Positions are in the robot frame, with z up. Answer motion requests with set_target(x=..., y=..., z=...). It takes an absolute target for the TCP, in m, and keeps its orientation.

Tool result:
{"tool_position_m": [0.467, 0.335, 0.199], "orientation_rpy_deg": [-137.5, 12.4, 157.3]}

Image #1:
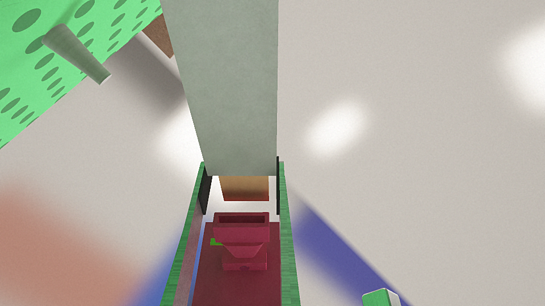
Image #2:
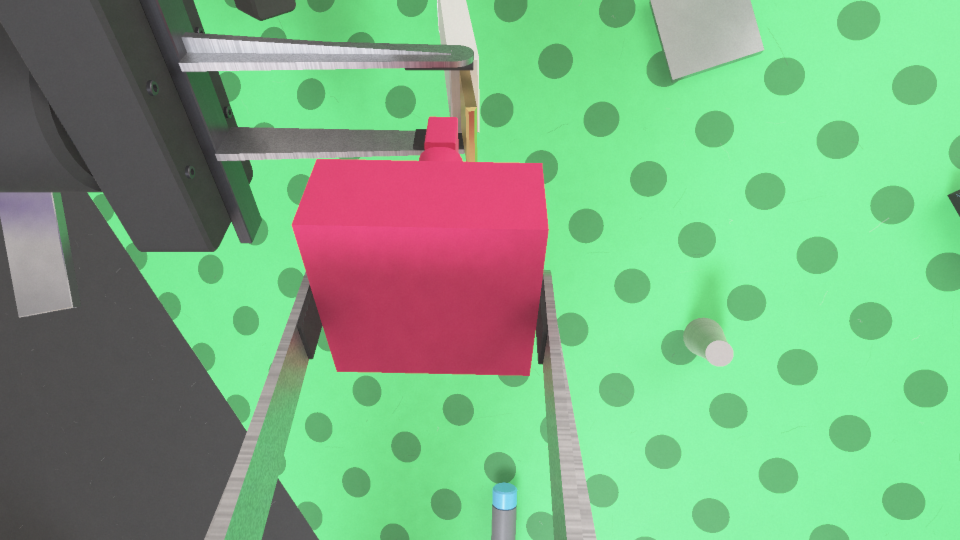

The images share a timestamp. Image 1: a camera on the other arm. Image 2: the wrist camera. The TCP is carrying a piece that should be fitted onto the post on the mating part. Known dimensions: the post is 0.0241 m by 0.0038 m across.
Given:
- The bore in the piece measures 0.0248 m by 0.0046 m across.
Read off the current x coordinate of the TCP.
0.467 m
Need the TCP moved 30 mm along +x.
set_target(x=0.497, y=0.335, z=0.199)
